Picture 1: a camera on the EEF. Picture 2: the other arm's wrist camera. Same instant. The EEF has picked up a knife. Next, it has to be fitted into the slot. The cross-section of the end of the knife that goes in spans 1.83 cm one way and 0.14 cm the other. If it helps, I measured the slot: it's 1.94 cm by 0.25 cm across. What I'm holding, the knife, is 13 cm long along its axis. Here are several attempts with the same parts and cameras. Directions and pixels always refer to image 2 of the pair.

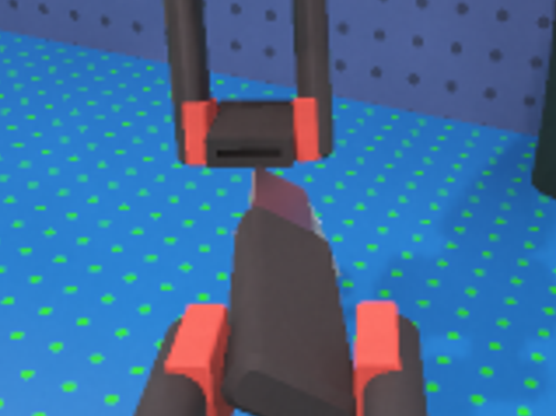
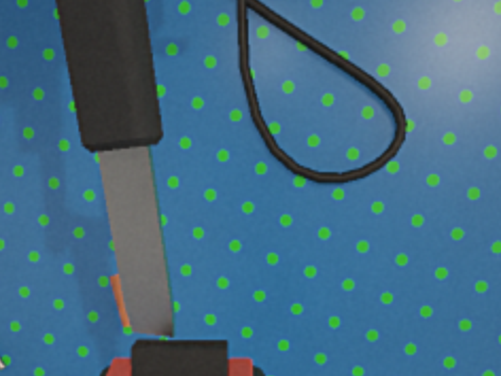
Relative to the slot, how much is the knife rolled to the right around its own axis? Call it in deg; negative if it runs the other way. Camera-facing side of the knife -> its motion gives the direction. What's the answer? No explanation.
-32
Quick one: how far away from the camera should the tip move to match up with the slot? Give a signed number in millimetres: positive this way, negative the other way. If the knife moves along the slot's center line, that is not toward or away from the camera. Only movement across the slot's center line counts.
-9
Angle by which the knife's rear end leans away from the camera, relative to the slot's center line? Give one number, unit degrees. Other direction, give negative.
-4
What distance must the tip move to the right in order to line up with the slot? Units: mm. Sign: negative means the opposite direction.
8
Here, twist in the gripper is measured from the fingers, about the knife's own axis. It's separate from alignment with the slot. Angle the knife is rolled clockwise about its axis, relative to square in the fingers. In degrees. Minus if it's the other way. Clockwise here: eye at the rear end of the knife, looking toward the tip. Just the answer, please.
31

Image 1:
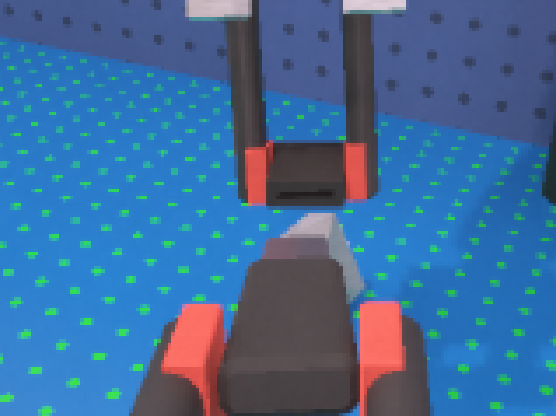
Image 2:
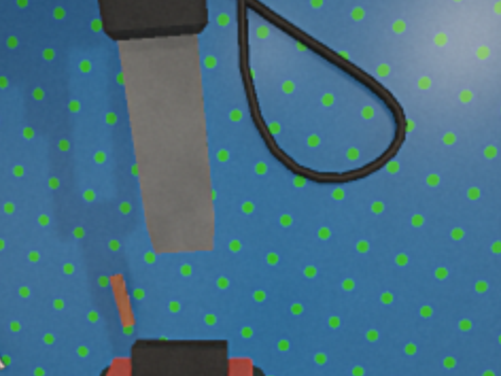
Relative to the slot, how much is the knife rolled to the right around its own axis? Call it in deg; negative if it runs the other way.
0
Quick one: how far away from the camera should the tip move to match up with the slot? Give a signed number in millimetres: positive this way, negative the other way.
-3
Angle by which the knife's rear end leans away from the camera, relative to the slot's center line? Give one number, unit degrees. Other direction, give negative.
-15
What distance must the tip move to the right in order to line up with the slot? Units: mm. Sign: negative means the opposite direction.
-1
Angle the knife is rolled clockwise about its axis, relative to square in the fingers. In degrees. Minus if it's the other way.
-1
